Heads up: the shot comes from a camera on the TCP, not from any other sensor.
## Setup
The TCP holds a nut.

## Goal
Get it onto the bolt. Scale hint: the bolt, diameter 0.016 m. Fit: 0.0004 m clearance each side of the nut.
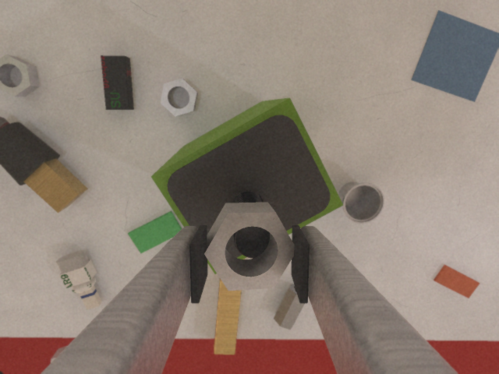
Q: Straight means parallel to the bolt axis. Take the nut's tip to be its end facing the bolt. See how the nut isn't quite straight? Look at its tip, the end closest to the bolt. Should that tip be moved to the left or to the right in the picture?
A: Right

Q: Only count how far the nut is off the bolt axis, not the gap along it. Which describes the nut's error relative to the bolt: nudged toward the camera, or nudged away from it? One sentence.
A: It's nudged toward the camera.

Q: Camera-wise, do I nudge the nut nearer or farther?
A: farther

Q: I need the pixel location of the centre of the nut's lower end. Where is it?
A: (246, 237)

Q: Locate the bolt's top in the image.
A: (255, 239)

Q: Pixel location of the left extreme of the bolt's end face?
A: (236, 243)

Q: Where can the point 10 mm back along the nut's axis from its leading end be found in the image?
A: (250, 247)

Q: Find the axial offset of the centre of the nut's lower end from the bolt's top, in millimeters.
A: 3

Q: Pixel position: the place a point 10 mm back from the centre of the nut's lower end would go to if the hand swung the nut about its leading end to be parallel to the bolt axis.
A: (248, 249)

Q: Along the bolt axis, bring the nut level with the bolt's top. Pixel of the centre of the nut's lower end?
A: (246, 234)
